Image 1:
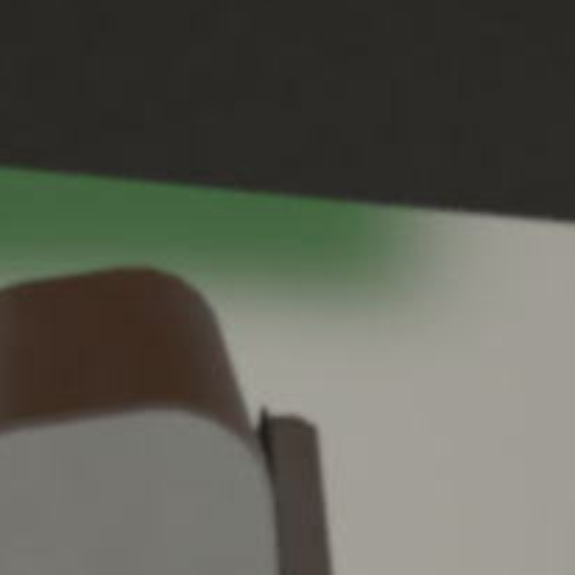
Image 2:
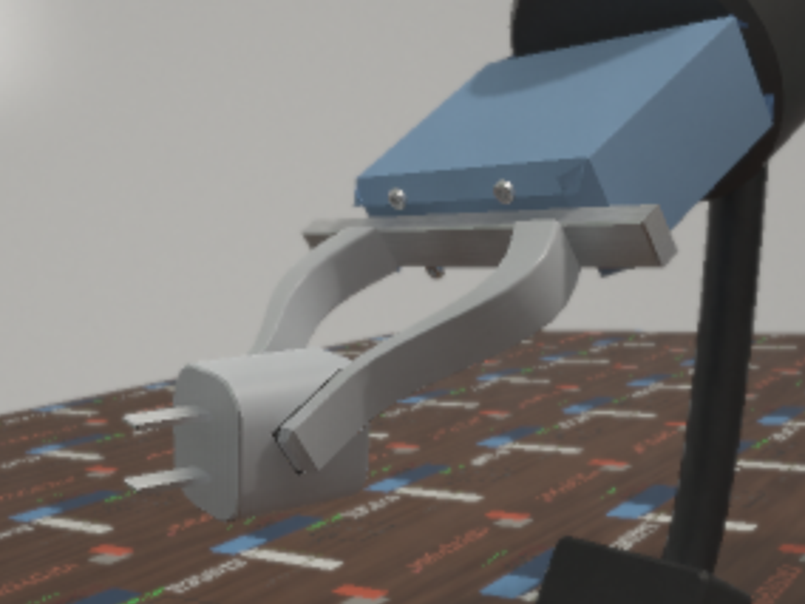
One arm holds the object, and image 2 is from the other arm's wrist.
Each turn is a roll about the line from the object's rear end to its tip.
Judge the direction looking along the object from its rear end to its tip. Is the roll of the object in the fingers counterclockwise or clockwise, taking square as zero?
Counterclockwise
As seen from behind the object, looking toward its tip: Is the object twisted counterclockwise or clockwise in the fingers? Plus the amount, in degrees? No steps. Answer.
8° counterclockwise
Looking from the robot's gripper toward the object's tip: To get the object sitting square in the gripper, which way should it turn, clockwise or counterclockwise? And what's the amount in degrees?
8° clockwise
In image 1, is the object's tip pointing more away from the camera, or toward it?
Away
